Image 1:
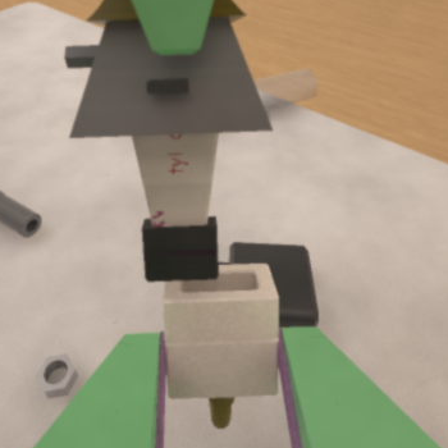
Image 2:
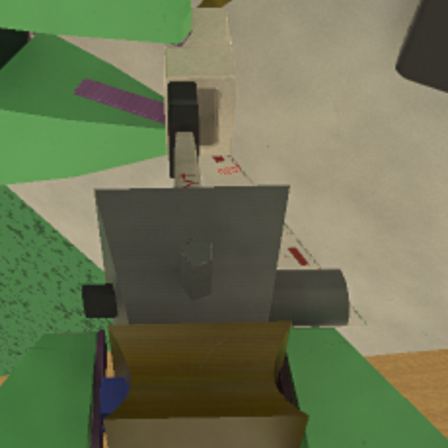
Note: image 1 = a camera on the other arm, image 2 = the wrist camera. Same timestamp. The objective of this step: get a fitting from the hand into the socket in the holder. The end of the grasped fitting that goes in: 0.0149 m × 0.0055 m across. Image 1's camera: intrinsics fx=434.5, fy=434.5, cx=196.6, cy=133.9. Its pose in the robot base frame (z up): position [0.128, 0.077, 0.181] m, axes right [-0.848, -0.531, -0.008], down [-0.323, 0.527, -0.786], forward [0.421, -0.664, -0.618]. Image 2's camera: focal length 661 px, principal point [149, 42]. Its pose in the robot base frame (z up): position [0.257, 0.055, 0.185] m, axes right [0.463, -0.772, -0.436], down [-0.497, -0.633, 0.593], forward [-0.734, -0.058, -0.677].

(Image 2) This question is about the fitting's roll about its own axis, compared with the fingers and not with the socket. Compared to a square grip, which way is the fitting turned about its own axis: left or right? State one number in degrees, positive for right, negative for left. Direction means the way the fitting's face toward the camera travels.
0
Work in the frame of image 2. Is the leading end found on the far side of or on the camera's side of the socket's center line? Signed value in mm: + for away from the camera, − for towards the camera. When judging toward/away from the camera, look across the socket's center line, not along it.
-7.9
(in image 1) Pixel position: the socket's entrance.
[218, 280]
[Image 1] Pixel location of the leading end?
[182, 274]
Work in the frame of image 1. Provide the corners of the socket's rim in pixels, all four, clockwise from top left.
[180, 273], [255, 270], [260, 288], [179, 291]
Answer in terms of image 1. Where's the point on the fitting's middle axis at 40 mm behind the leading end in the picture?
[172, 79]
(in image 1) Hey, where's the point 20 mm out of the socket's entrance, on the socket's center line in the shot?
[216, 193]
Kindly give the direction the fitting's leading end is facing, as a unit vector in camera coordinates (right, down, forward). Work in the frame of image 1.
[0.04, 0.98, 0.21]
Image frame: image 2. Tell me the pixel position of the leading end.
[181, 108]
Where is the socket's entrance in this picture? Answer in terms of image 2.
[200, 119]
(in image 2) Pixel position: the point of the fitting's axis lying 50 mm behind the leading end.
[197, 366]
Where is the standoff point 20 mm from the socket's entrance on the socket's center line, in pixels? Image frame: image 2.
[207, 197]
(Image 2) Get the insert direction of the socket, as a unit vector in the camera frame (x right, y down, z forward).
[-0.01, -0.63, 0.78]
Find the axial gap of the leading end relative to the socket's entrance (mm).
4.2 mm
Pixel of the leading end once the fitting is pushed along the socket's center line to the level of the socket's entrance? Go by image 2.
[180, 93]
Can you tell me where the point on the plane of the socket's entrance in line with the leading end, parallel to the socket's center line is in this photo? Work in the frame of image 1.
[183, 292]
